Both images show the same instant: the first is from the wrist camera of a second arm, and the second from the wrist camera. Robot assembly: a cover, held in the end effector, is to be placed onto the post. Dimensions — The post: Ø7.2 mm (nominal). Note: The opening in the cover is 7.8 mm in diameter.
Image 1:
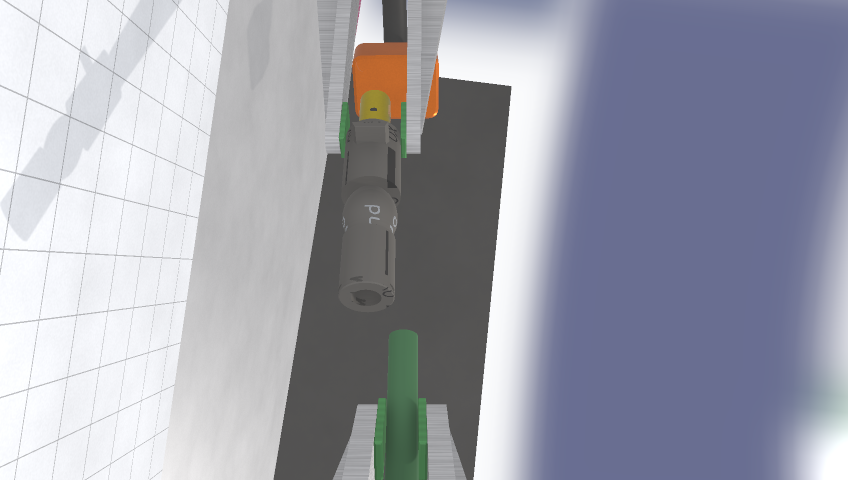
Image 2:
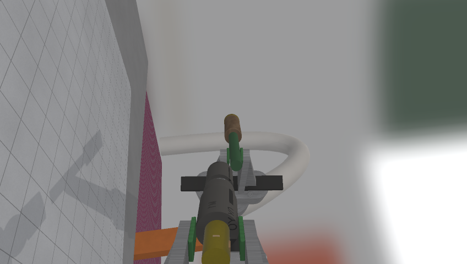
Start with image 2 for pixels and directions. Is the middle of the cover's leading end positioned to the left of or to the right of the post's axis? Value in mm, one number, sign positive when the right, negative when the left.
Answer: -10

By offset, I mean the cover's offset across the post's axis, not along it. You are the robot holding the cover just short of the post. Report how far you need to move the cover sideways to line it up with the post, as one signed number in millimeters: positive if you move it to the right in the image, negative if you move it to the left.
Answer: +10 mm

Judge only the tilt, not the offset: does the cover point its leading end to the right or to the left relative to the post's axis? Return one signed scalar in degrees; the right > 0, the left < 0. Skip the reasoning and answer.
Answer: 1
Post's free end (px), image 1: [403, 336]
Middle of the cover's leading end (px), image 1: [366, 298]
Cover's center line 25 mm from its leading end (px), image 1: [369, 223]
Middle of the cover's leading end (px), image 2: [219, 173]
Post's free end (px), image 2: [236, 165]
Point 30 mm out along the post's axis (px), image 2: [238, 187]
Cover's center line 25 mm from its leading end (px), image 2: [218, 192]
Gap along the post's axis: 11 mm
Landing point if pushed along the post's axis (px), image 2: [220, 165]
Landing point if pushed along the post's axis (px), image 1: [364, 337]
